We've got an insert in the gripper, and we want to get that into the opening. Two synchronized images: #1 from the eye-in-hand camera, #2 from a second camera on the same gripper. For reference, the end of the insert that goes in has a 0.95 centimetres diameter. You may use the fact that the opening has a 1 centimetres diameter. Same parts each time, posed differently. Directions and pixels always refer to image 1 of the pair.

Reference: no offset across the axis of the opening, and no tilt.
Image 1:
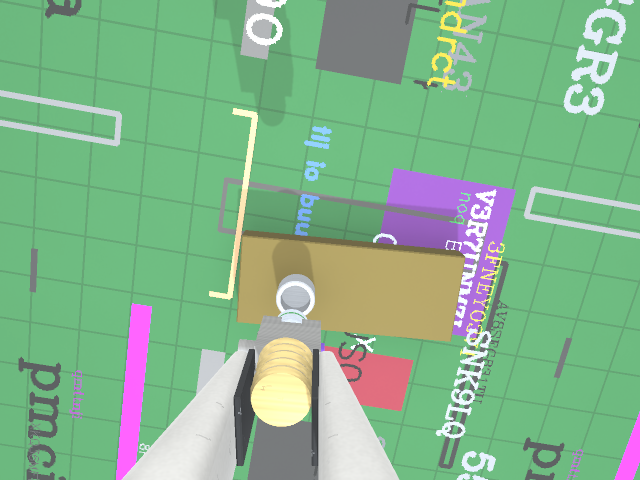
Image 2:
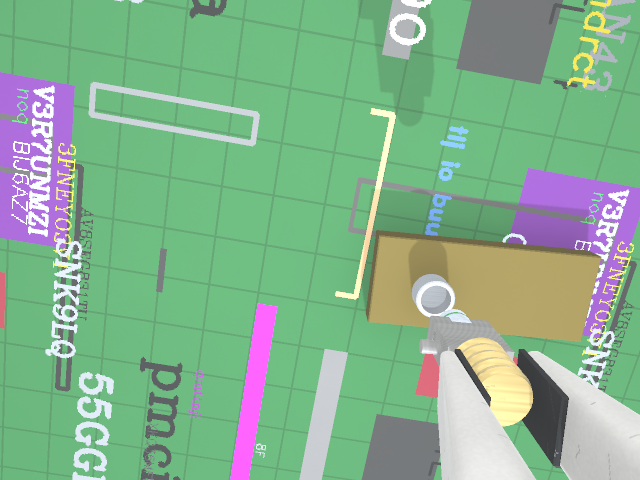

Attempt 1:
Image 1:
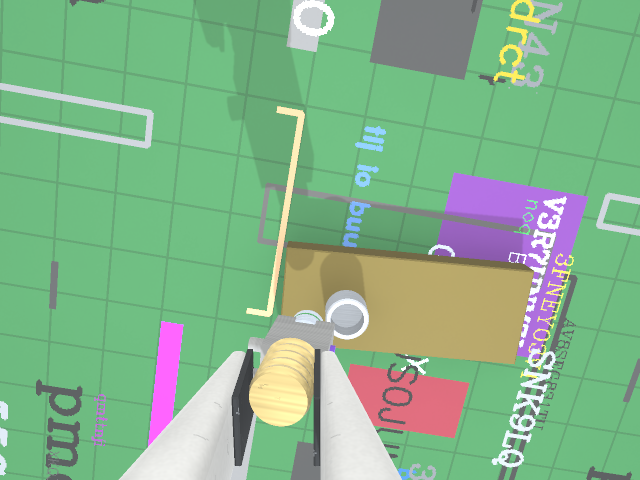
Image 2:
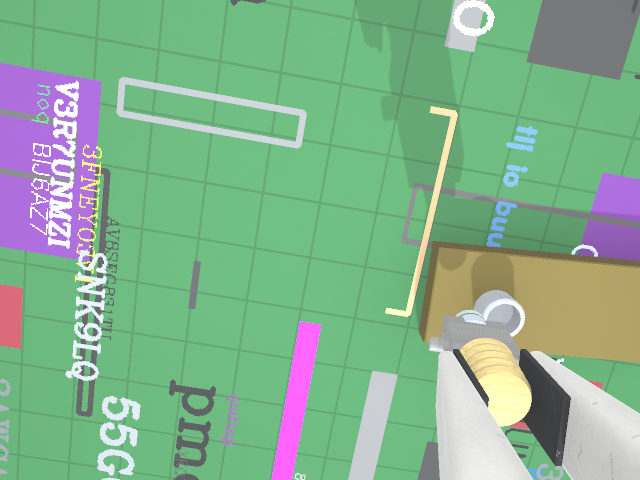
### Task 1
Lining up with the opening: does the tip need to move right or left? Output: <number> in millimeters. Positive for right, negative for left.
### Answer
11
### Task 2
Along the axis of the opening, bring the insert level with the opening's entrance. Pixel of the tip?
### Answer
(308, 320)
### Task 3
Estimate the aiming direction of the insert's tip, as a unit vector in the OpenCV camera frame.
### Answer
[0.13, -0.22, 0.97]

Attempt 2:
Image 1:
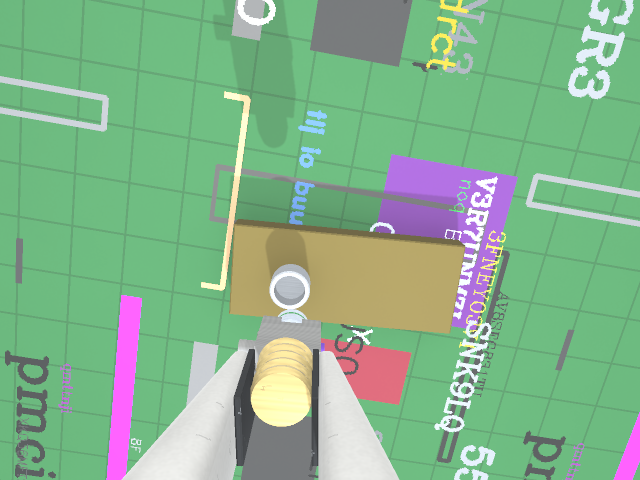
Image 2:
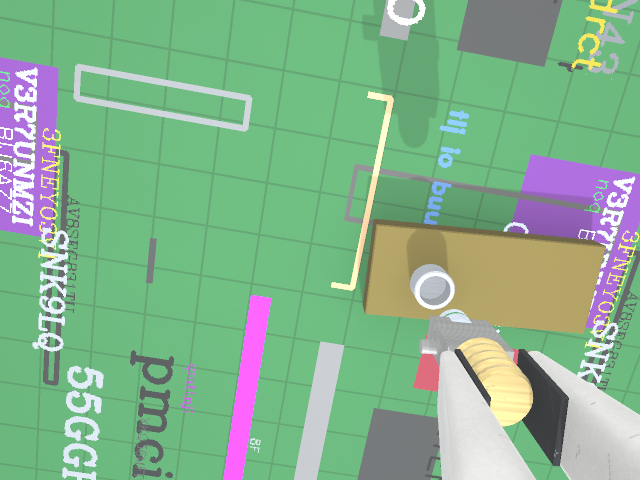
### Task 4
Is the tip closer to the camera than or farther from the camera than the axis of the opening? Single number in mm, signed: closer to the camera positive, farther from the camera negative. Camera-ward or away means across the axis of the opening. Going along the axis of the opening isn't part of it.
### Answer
-4
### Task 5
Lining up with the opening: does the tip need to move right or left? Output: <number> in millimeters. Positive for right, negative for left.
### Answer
-2
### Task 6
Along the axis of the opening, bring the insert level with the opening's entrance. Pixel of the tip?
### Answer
(294, 304)
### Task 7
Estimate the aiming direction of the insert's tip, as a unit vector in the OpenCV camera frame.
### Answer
[0.00, -0.23, 0.97]

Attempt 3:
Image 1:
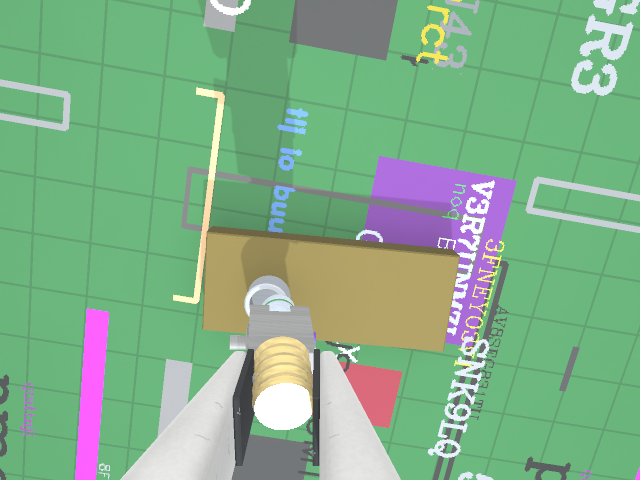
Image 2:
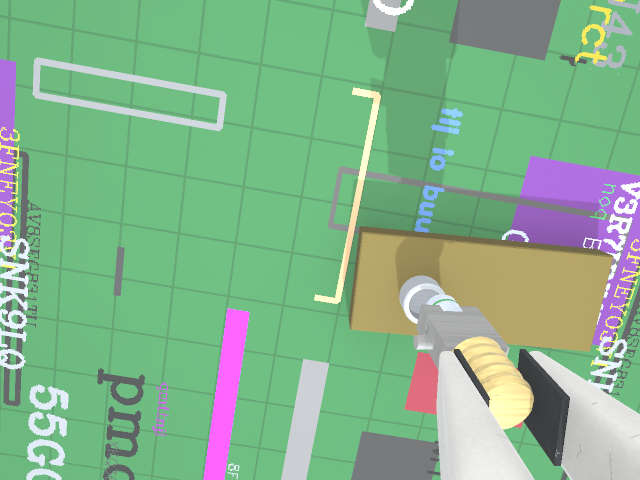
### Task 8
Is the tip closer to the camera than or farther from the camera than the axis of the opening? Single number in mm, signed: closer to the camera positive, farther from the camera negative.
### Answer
1
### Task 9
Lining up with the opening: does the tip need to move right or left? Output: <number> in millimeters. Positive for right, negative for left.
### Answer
-3
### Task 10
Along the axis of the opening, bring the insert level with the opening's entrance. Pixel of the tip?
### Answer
(278, 305)
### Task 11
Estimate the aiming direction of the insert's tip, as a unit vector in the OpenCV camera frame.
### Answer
[-0.11, -0.39, 0.91]

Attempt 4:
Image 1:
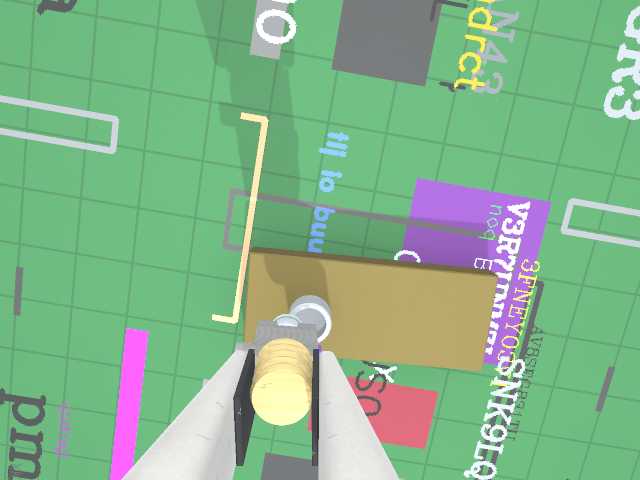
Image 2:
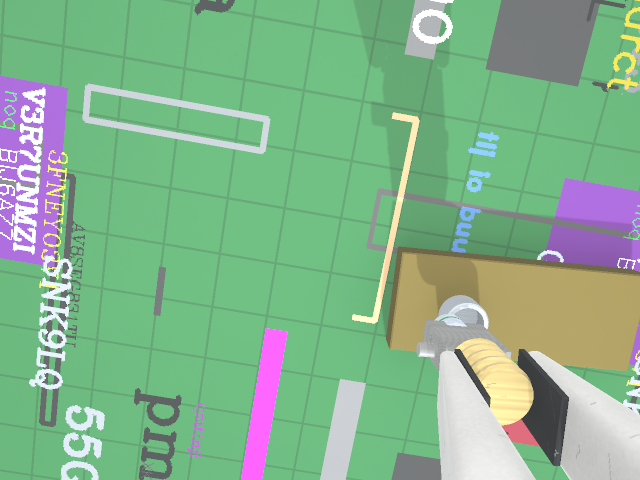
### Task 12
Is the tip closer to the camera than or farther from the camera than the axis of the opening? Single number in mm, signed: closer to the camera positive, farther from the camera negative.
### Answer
-1
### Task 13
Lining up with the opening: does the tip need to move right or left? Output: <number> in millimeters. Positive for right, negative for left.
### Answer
6
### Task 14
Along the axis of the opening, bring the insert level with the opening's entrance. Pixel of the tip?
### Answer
(287, 326)
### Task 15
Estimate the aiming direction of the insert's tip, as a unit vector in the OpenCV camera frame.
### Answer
[-0.04, -0.18, 0.98]
